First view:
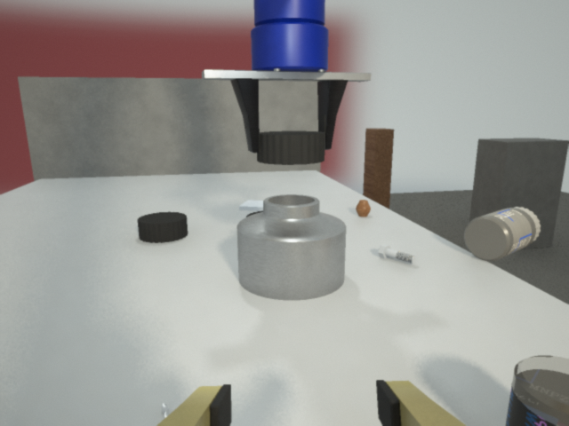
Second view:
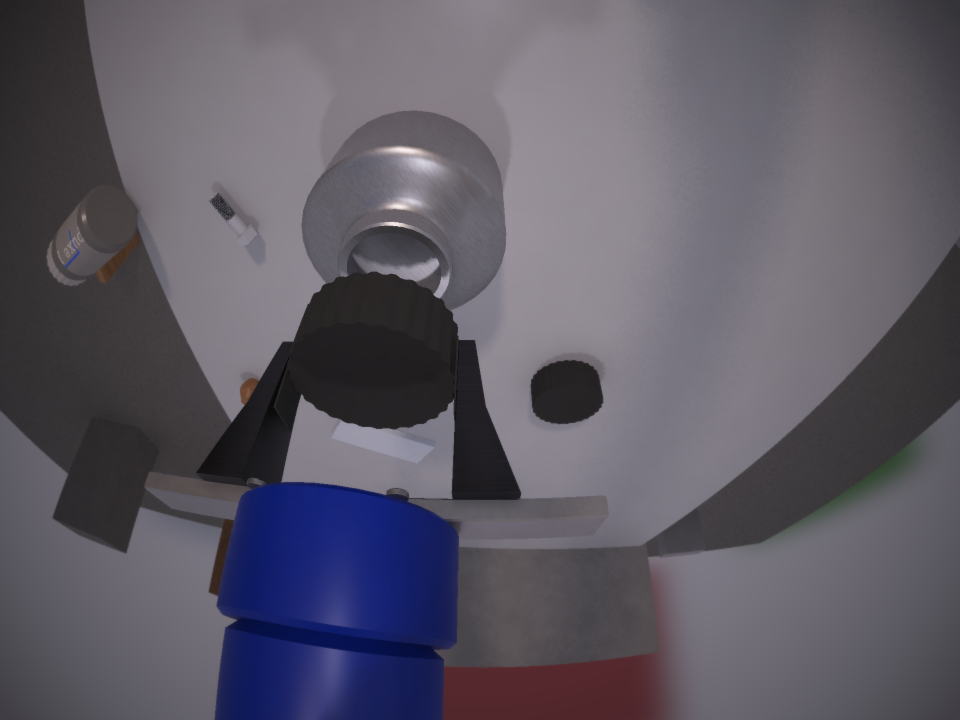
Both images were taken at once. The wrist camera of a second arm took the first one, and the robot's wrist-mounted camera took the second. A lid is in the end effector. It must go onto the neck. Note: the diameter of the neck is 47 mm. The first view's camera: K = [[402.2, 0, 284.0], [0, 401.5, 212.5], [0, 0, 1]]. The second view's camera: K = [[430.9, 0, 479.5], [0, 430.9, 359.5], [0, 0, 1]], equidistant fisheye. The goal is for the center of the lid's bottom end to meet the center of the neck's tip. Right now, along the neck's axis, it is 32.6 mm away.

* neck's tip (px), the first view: [291, 199]
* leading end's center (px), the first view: [290, 160]
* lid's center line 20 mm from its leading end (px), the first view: [290, 135]
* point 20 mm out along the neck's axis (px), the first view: [291, 175]
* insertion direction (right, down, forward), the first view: [0.01, 0.97, 0.24]
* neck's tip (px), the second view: [393, 273]
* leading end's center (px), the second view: [380, 333]
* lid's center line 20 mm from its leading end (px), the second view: [371, 379]
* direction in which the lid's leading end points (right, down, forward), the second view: [0.00, -0.76, 0.65]
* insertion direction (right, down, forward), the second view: [0.01, -0.76, 0.64]
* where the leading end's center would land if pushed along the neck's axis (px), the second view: [393, 274]
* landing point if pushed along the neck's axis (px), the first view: [290, 199]

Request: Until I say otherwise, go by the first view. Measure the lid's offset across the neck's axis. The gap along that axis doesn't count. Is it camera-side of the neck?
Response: No.

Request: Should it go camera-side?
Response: Yes.
